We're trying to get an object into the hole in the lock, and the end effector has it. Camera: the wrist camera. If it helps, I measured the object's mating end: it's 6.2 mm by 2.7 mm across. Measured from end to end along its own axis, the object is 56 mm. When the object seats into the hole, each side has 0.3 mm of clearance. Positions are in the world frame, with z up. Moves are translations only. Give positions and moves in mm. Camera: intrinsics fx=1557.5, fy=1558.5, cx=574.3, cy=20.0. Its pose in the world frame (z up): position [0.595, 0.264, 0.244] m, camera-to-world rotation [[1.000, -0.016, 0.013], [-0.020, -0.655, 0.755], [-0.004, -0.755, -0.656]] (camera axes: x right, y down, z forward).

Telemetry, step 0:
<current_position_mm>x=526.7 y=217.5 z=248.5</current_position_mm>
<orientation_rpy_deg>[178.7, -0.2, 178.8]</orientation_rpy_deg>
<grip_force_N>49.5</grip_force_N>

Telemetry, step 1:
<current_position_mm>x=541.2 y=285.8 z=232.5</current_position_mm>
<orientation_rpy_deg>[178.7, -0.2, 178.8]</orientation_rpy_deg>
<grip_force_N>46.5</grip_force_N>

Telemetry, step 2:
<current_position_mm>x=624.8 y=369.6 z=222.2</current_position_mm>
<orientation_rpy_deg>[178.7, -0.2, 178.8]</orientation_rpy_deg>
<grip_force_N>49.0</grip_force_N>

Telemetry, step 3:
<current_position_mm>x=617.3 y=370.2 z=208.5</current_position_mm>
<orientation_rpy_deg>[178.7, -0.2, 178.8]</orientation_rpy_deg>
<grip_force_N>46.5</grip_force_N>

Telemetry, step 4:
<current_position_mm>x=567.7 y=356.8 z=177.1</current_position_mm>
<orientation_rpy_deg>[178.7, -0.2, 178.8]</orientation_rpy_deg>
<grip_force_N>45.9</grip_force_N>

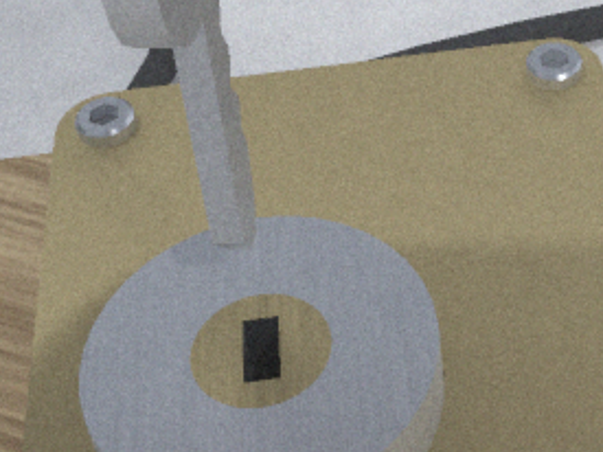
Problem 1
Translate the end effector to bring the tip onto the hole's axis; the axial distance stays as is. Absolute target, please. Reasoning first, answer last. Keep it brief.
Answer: Now at x=567.7 y=356.8 z=177.1
Move by x=1.7 y=-5.9 z=0.0
x: 567.7 + 1.7 = 569.4
y: 356.8 - 5.9 = 350.9
z: 177.1 + 0.0 = 177.1
Answer: x=569.4 y=350.9 z=177.1
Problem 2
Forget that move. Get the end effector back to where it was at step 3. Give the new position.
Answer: x=617.3 y=370.2 z=208.5
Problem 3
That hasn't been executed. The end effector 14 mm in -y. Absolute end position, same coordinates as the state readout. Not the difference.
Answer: x=567.7 y=342.8 z=177.1
